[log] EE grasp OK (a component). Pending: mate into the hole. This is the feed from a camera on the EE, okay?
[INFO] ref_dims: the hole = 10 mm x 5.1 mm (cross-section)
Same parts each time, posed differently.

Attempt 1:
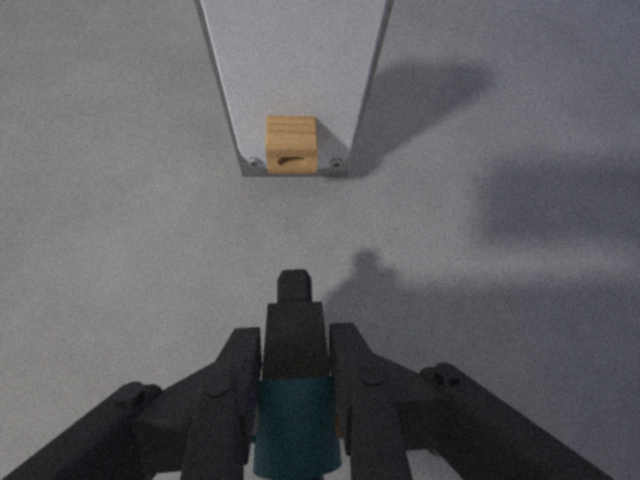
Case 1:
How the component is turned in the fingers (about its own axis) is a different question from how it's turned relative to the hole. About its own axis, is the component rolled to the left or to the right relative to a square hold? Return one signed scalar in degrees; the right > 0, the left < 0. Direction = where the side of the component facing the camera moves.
0

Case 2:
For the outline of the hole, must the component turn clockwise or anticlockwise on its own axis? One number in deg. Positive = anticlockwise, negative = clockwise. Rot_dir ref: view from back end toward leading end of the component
0

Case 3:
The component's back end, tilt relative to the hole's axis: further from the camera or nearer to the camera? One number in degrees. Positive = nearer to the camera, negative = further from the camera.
0

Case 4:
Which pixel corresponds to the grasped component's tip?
(294, 271)

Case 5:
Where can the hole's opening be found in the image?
(292, 162)

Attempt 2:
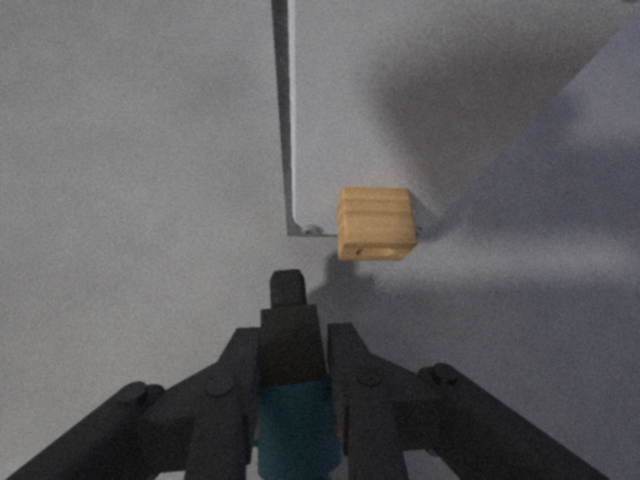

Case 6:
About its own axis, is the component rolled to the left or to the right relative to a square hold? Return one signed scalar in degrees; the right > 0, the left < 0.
0

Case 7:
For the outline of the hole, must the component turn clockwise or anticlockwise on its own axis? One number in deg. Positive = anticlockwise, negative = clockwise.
0

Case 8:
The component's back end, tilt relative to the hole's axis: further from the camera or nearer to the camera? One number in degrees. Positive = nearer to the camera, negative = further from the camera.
-7

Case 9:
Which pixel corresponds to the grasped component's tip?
(286, 270)

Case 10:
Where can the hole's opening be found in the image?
(375, 252)

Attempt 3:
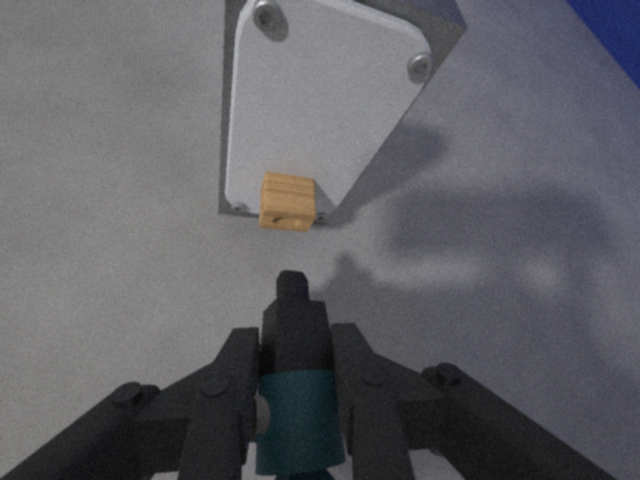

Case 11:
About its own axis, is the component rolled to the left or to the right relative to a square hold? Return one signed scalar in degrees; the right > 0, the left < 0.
24

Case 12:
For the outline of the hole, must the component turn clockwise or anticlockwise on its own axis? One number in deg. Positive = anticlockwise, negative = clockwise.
10

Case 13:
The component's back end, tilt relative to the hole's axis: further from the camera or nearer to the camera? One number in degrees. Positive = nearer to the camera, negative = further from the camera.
7

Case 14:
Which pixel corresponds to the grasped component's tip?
(292, 273)

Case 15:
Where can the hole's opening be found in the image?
(287, 221)

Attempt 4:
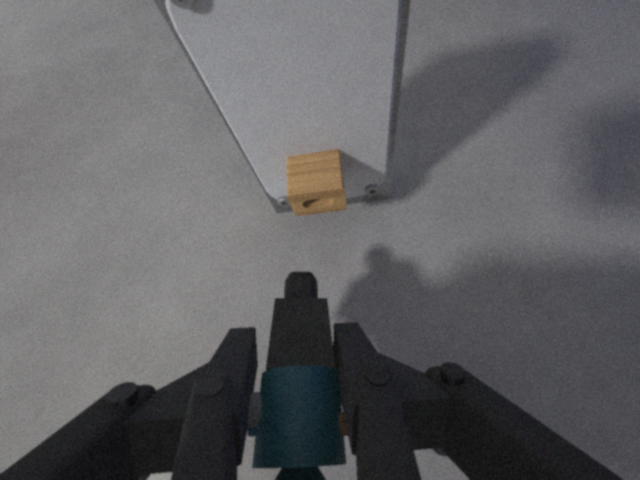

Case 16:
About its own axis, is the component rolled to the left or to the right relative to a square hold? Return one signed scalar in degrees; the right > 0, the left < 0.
0

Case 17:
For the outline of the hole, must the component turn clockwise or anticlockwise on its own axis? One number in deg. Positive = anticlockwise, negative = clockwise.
13

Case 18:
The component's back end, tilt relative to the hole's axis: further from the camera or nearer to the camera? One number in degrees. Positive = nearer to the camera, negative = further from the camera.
11

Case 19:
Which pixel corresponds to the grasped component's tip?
(301, 274)

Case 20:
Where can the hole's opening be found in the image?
(318, 203)

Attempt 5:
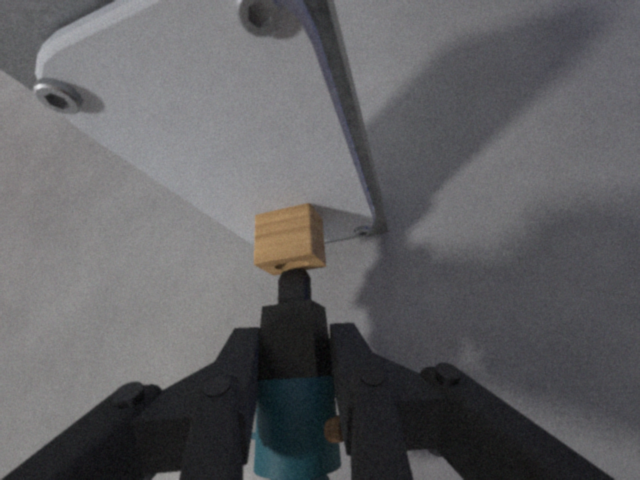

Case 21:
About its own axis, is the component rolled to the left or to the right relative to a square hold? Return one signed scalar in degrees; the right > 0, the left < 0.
-24

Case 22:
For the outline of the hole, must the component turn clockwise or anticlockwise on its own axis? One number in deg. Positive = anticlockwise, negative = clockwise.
-2

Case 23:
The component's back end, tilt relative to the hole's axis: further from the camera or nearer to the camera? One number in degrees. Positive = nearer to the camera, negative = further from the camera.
1

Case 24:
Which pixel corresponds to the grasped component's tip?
(294, 271)

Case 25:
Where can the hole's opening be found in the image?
(291, 265)

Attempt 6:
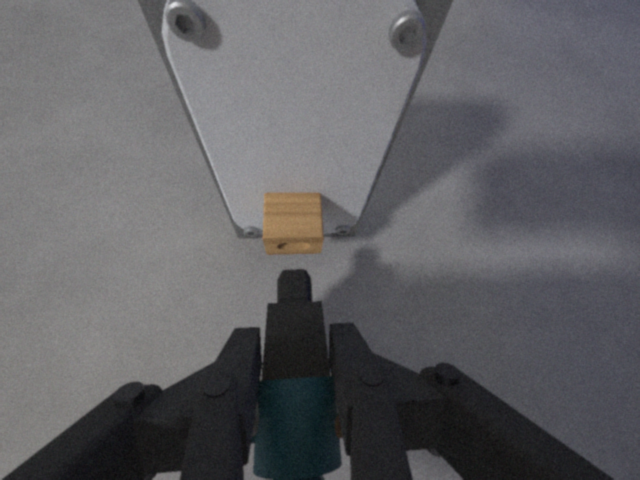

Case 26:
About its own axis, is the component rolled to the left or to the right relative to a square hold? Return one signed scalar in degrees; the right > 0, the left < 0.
0

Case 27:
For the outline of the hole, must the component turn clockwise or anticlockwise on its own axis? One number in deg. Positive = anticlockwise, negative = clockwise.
0

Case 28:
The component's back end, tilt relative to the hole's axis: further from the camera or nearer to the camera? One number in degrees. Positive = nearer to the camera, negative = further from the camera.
0

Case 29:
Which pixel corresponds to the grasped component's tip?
(294, 271)

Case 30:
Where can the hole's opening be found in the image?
(293, 246)
